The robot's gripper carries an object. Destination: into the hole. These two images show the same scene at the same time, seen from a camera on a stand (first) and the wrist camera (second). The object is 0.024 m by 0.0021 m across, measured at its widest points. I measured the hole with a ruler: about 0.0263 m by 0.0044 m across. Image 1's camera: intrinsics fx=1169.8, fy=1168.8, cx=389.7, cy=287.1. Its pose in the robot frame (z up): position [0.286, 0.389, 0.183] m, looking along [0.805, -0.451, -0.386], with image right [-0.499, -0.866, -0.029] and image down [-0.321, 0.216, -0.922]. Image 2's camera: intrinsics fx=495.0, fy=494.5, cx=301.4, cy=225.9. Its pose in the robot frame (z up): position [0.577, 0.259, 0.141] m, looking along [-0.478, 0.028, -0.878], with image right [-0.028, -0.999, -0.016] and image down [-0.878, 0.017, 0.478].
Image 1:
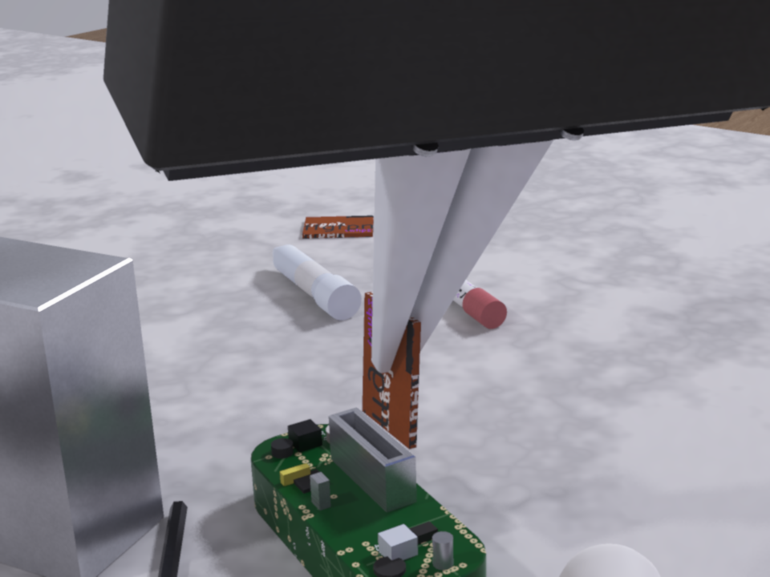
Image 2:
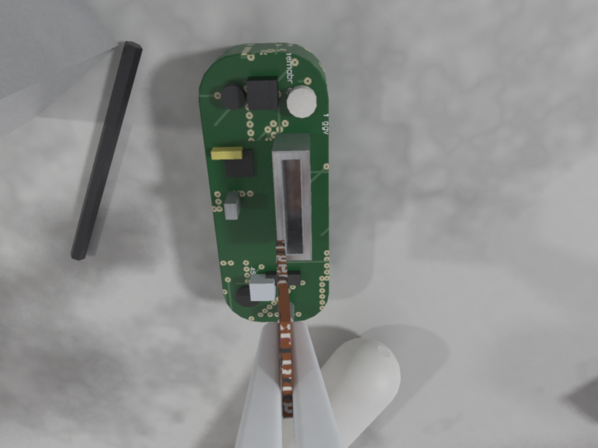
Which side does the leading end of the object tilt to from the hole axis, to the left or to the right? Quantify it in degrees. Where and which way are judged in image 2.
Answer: left, 5 deg
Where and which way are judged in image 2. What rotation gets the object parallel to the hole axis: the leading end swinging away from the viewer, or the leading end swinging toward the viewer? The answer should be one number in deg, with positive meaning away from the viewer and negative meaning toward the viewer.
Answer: -3
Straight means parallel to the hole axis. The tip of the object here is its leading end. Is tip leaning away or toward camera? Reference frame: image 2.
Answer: away
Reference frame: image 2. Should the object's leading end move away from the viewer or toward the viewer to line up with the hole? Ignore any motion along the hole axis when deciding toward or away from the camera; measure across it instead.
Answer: toward
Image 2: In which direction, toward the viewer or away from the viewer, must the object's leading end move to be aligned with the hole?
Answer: toward
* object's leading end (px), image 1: (388, 429)
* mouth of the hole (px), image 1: (370, 434)
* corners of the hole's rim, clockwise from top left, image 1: (339, 416), (354, 411), (403, 454), (388, 458)
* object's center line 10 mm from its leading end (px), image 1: (389, 391)
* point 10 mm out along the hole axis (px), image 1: (369, 400)
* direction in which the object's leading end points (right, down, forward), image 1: [-0.03, 0.95, 0.32]
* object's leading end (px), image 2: (281, 282)
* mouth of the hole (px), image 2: (292, 209)
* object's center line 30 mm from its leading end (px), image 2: (286, 366)
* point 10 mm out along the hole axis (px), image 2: (291, 229)
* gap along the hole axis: 10 mm
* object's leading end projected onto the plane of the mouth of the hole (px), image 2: (283, 261)
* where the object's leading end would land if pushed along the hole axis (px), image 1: (389, 463)
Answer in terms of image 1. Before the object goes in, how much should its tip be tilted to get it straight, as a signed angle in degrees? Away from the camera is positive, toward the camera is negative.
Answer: +4°
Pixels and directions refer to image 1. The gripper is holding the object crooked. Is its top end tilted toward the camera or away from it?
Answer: away
